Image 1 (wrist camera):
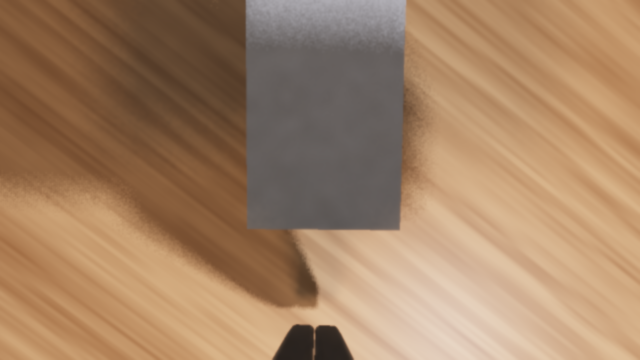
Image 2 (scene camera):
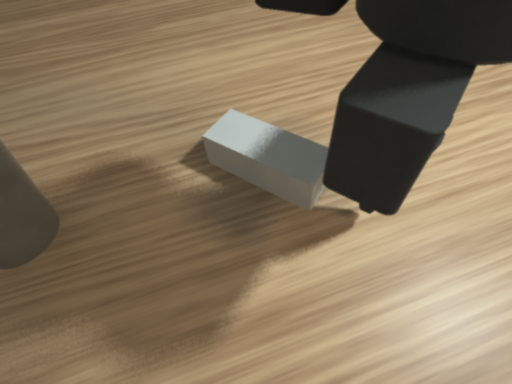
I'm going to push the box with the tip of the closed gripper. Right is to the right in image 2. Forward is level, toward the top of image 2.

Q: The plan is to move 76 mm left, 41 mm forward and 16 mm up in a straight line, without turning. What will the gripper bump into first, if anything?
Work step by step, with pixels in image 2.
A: Path of the gripper's tip: (368, 205) to (254, 149)
Height above the table: 14 mm to 29 mm
After 28 mm, a finger hits the box at (319, 177).
Answer: The box
